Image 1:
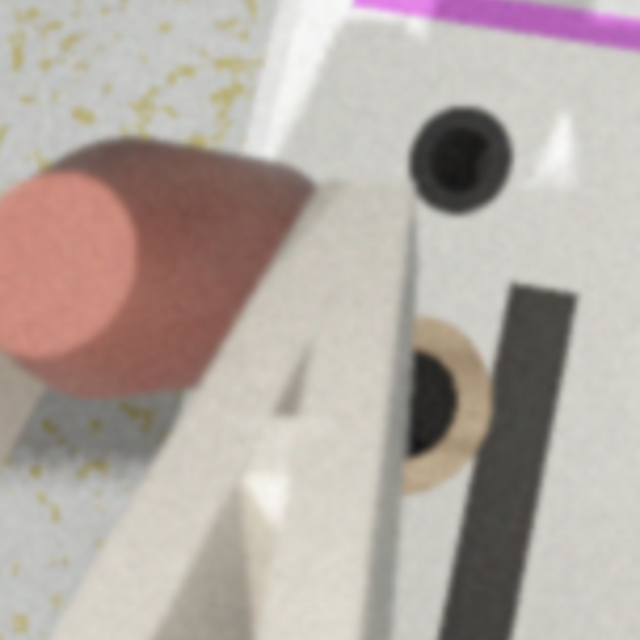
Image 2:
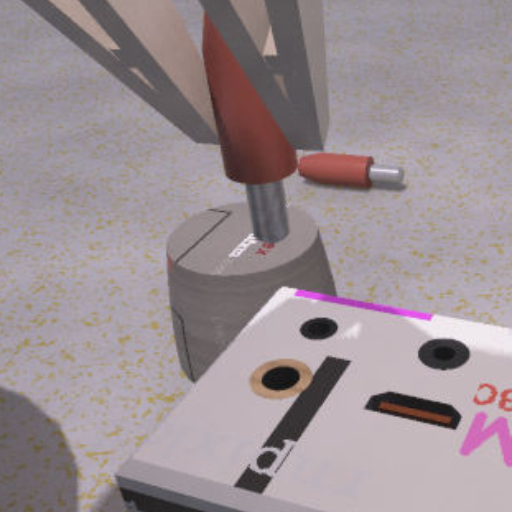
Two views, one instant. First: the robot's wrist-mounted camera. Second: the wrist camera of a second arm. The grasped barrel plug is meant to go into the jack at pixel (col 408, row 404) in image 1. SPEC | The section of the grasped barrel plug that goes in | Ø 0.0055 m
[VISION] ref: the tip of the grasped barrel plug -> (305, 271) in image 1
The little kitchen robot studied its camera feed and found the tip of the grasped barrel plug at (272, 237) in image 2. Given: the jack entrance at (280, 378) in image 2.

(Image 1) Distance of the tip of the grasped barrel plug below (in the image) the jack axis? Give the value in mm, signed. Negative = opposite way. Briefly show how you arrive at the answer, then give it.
Tip at (305, 271), jack at (408, 404)
Gap along the axis ≈ 21.2 mm
Pushed straight in, it lands at (402, 273)
Its miss has a component of 131.5 px up in the image
Scale that way ≈ 17.88 px/mm
Offset = 131.5 / 17.88 = 7.4 mm
Final answer: -7.4
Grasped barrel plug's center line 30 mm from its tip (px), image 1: (94, 264)
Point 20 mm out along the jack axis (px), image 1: (316, 422)
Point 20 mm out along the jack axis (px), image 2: (263, 270)
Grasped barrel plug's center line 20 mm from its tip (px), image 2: (251, 105)
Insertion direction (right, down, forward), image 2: [0.04, 0.79, 0.61]
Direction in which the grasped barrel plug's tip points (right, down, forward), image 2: [0.04, 0.79, 0.61]
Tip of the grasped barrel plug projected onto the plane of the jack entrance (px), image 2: (289, 349)
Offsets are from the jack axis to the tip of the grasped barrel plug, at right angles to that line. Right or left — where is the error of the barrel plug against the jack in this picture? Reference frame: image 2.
Right
